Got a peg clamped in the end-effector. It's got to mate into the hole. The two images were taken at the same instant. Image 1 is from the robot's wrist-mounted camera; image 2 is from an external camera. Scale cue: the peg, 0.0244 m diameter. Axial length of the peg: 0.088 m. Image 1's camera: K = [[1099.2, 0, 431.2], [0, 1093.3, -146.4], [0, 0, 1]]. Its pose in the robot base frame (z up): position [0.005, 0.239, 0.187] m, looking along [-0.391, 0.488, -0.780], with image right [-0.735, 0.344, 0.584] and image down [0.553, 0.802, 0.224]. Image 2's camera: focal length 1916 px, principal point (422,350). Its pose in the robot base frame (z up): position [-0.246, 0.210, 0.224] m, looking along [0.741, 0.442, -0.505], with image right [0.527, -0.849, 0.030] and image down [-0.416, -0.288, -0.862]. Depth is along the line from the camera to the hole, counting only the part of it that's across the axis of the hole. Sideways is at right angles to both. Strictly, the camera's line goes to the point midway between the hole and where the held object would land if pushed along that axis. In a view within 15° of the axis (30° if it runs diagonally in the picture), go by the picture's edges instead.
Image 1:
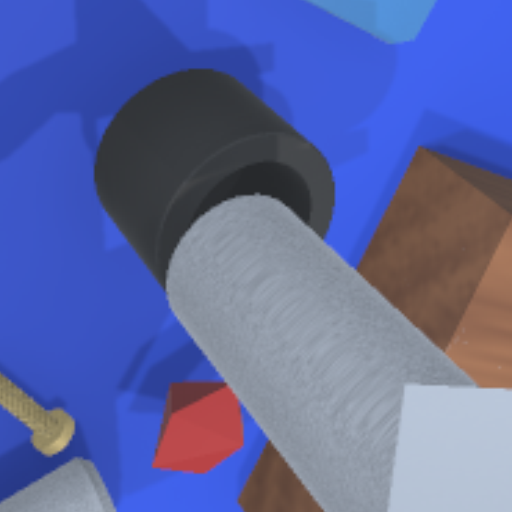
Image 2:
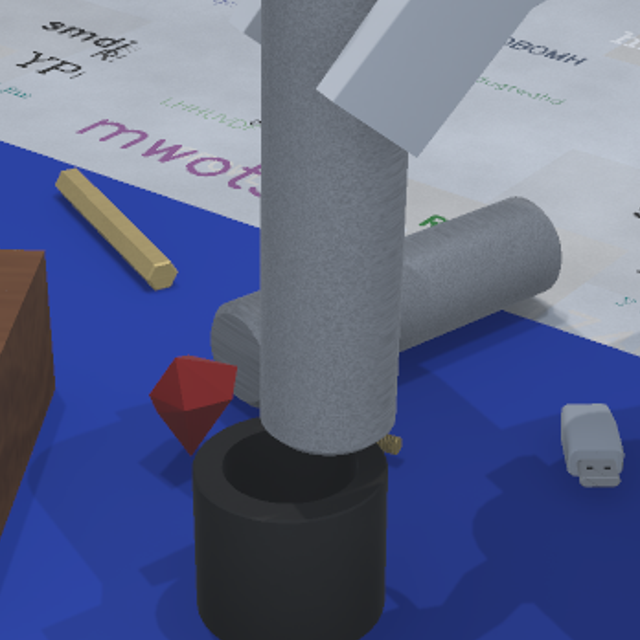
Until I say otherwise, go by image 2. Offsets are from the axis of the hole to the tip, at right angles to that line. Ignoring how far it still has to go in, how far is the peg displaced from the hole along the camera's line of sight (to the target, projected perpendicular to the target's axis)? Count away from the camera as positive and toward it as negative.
+3.0 mm

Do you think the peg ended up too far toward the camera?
No

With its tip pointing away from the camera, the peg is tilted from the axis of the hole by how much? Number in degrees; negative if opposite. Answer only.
+2

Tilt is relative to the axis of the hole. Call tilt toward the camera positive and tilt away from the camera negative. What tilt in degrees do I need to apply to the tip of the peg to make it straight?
+2°

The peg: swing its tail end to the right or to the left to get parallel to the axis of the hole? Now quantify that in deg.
1 deg left

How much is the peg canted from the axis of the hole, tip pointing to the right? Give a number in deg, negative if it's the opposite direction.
-1

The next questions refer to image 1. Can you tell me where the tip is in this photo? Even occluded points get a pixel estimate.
(230,257)

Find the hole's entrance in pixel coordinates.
(250,226)

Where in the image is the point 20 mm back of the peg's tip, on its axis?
(286,320)

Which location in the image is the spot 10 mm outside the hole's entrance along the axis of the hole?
(277,254)

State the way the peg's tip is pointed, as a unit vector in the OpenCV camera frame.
[-0.58, -0.19, 0.79]

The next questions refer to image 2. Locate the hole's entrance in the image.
(290,464)

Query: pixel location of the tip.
(327,422)

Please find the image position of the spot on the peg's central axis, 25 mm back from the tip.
(330,303)

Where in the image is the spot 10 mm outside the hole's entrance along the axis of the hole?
(290,418)

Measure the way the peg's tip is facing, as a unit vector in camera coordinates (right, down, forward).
[-0.05, 0.85, 0.53]

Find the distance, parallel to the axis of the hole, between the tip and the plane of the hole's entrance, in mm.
7.0 mm

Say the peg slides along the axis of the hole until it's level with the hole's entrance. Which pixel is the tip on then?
(327,455)

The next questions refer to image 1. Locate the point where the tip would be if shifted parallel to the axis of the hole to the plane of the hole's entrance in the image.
(212,237)

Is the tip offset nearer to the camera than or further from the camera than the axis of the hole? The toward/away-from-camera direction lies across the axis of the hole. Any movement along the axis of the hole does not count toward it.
Nearer

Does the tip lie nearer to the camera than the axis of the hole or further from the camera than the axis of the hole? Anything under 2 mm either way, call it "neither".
Nearer
